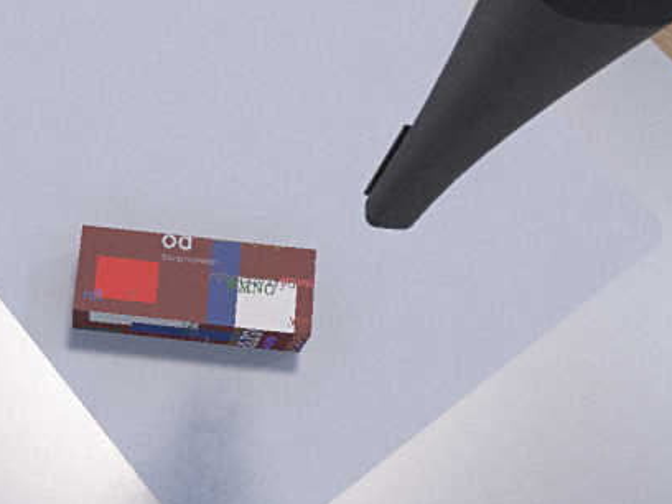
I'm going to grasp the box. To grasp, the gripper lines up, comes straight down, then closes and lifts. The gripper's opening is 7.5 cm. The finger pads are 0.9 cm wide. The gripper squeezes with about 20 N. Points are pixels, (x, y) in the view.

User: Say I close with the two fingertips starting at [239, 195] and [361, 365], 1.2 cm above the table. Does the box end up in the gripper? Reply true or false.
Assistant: false
